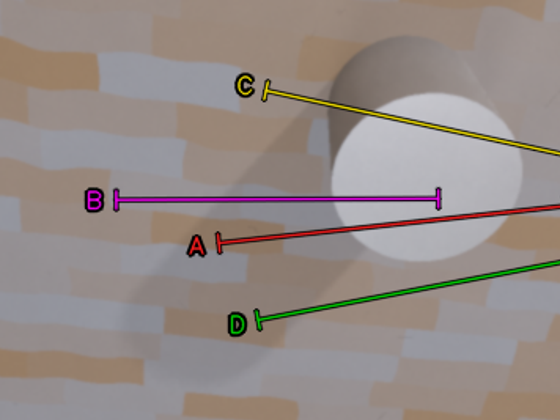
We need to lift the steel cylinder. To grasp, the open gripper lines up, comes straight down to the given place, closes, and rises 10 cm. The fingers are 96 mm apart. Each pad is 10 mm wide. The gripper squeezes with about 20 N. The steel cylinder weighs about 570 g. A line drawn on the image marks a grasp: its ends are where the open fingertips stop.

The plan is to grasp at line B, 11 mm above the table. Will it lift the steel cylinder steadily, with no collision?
No.
